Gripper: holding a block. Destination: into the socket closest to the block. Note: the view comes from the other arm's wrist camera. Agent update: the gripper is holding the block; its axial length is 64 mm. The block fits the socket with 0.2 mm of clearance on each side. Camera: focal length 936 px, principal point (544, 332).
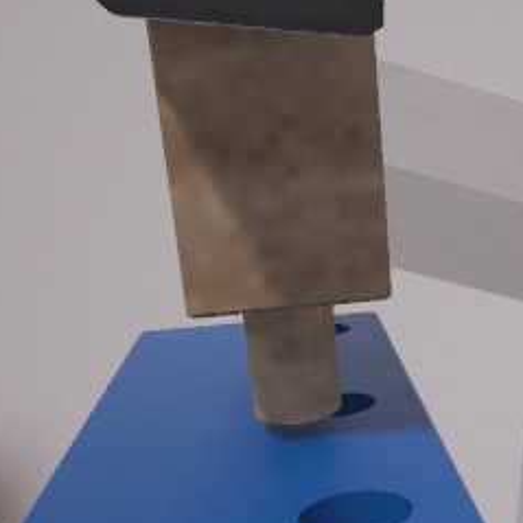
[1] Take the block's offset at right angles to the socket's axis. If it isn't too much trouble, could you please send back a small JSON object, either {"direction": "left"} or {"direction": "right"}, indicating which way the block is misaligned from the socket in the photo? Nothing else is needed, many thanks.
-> {"direction": "left"}
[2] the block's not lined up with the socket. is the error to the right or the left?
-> to the left
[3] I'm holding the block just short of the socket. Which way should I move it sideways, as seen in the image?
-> Right.
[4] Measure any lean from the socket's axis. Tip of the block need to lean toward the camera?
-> Yes
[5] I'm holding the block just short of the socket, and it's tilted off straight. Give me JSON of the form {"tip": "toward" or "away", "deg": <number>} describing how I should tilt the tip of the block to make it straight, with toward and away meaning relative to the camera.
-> {"tip": "toward", "deg": 5}
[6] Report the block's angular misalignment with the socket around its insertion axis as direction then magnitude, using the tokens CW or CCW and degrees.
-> CCW 2
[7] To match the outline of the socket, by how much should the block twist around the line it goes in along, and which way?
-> Clockwise, 2°.
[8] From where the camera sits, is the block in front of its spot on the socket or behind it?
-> in front
